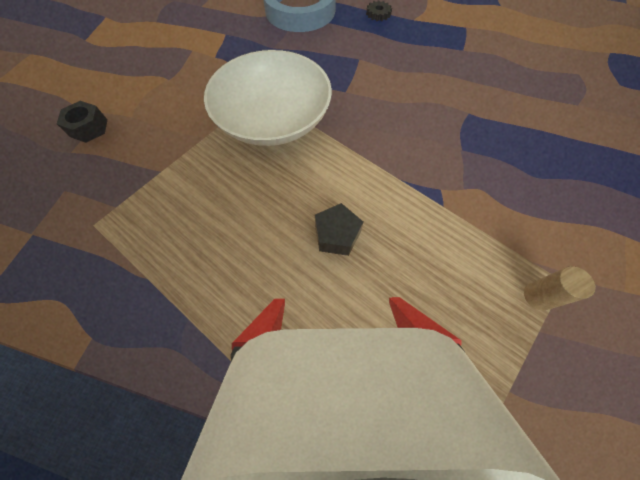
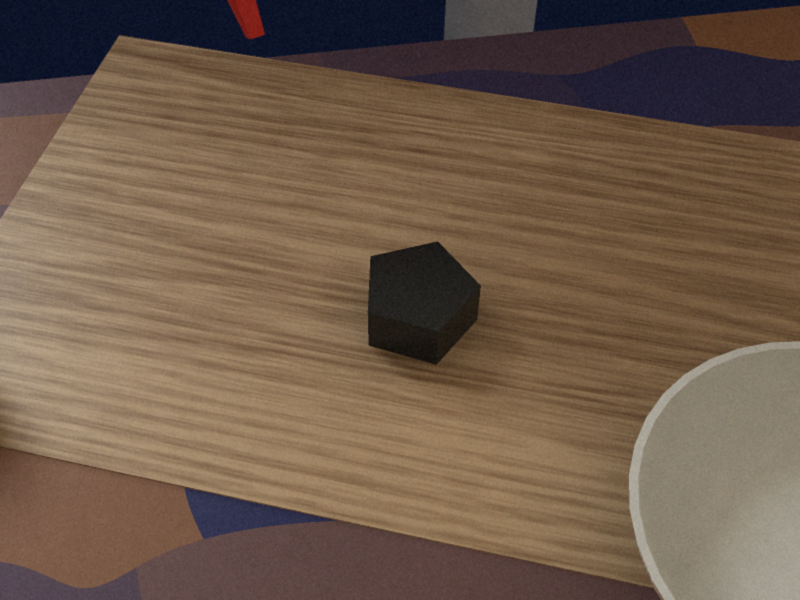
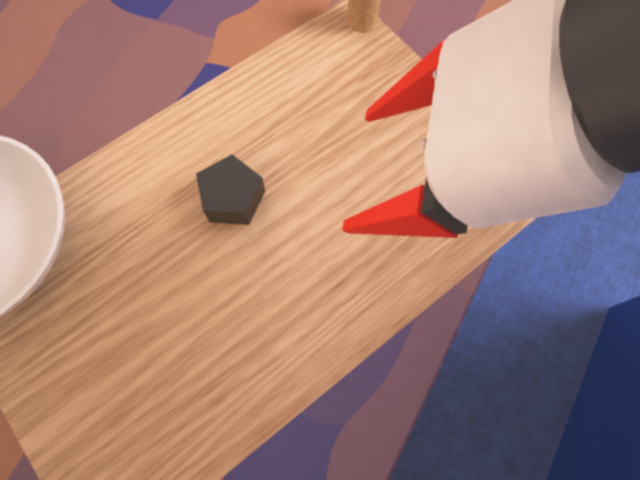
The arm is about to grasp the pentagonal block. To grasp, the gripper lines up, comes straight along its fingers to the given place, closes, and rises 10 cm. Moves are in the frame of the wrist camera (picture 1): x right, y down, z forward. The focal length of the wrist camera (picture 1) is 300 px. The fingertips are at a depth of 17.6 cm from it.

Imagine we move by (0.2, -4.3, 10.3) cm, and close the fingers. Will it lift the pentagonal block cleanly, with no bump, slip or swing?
Yes.
